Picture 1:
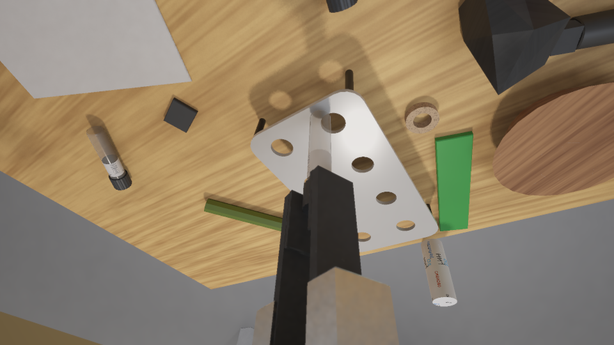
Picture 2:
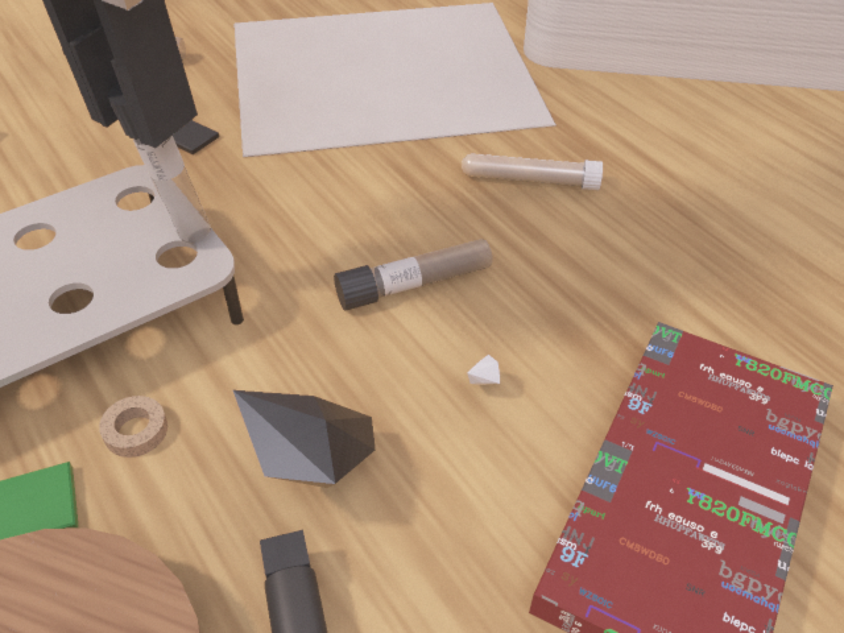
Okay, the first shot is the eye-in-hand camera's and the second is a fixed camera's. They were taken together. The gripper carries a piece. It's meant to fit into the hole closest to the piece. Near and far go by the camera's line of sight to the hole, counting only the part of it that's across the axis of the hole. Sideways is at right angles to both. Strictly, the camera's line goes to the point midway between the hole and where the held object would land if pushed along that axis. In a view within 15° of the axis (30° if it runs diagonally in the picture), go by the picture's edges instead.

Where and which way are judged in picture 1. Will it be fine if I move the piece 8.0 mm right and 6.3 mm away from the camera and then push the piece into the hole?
Not yet. Tilt the piece's back end 3 deg left and 7 deg towards the camera, pivoting on its tip. Then make that move, and guide it straight in.
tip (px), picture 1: [320, 117]
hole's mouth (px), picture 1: [333, 123]
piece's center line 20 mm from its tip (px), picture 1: [319, 141]
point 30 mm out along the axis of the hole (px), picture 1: [331, 156]
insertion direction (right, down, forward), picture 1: [0.09, -0.70, 0.70]
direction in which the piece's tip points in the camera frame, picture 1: [0.04, -0.79, 0.62]
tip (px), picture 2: [195, 232]
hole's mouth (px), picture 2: [176, 254]
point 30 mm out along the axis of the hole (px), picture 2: [158, 190]
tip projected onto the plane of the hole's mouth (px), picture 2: [197, 239]
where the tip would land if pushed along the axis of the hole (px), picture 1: [320, 113]
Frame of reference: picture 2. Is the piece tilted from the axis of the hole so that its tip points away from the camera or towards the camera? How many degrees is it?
1 deg away
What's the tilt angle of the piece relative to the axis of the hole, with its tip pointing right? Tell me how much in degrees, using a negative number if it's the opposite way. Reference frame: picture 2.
8
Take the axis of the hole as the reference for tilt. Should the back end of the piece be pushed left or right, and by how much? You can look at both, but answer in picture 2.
Right, 8°
